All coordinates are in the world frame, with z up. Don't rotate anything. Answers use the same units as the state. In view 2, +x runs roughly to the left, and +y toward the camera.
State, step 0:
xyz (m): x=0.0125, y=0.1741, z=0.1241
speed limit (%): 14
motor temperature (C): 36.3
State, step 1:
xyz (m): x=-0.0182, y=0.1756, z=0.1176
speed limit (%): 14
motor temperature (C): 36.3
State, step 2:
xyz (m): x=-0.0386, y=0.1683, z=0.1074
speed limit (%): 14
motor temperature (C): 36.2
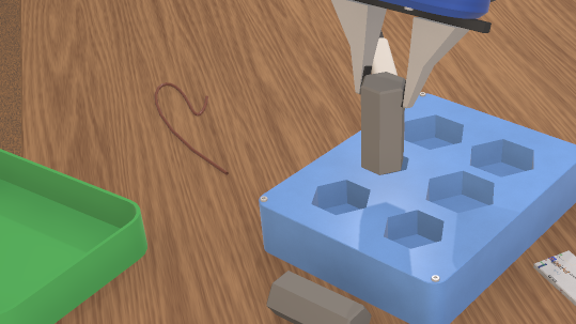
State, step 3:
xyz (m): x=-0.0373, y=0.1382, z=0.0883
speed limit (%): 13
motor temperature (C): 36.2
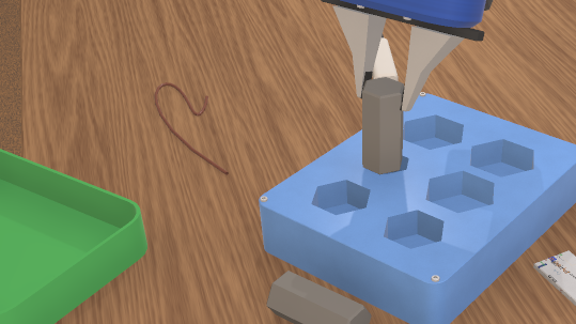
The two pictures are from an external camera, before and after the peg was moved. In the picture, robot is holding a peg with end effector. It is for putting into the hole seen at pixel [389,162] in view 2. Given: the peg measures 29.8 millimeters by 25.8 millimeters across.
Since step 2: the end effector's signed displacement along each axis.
x=0.0013, y=-0.0301, z=-0.0191
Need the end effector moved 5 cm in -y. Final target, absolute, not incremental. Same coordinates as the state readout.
x=-0.0373, y=0.0882, z=0.0883
